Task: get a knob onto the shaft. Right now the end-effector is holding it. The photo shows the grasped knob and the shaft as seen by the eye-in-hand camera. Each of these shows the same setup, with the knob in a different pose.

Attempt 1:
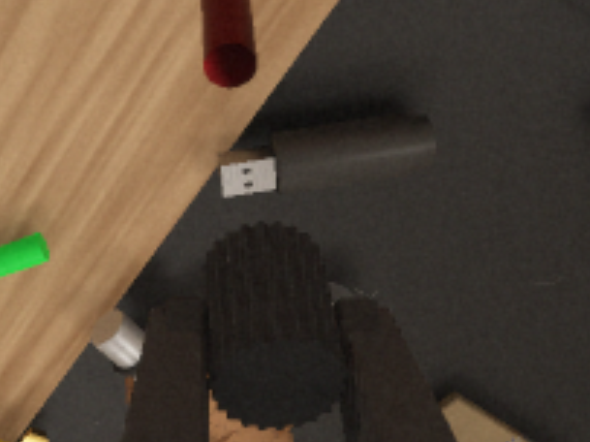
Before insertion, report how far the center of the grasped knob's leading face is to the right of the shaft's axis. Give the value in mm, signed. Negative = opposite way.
2.2

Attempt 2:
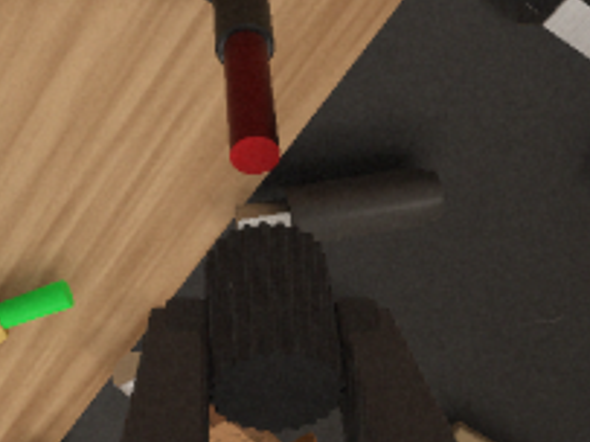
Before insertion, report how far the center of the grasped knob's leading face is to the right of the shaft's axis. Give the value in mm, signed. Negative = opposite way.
0.0

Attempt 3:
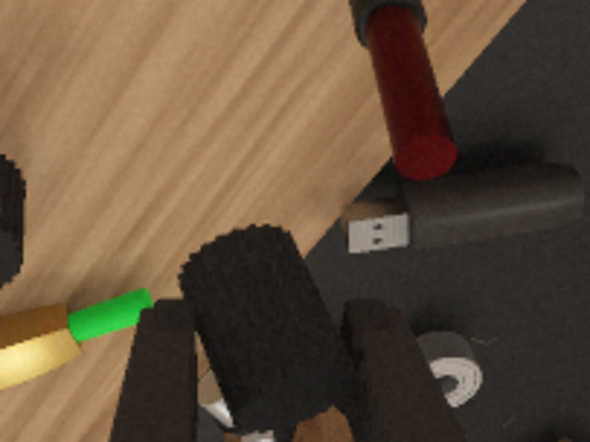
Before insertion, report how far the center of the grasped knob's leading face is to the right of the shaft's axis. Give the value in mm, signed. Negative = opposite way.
-27.1

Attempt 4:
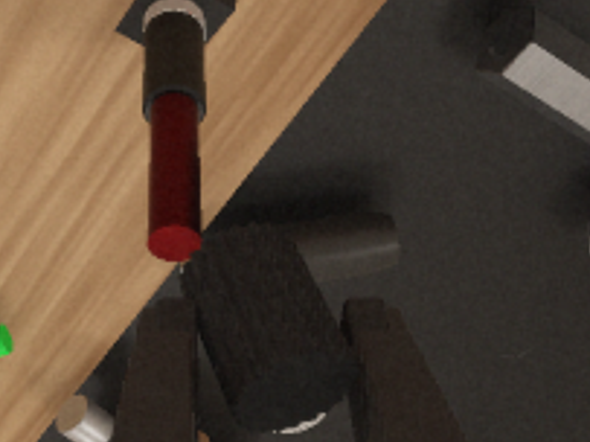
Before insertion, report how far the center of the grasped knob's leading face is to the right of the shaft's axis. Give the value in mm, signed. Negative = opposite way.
8.8

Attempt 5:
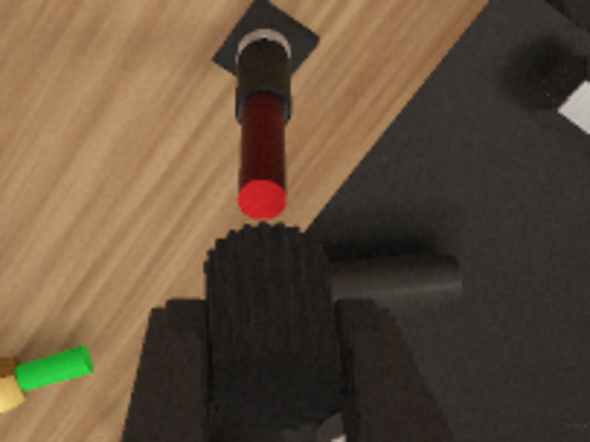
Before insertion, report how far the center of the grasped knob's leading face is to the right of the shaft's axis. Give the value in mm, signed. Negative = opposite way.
0.6

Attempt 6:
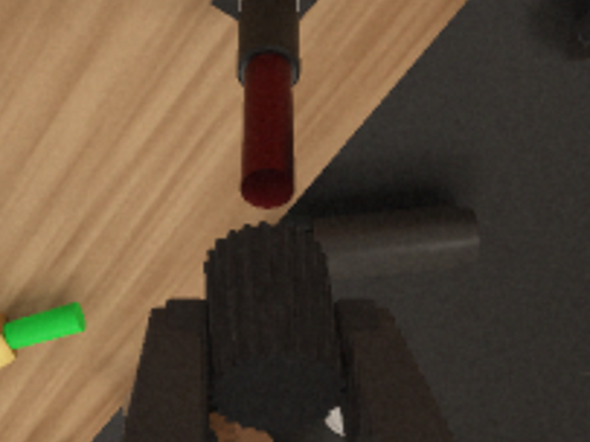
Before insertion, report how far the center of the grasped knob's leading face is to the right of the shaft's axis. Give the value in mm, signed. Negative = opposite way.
-0.2

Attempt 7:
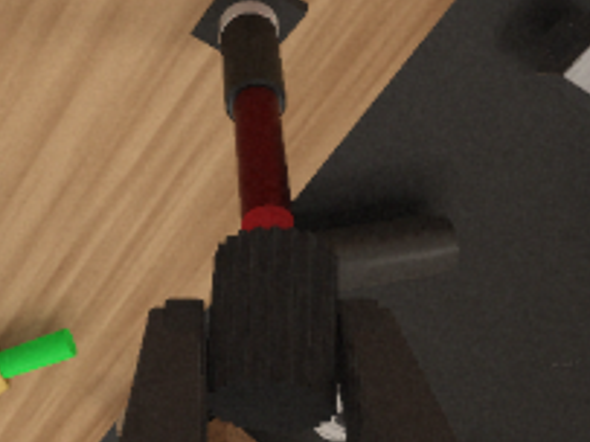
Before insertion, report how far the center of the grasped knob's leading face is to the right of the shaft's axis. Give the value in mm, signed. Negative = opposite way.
0.7
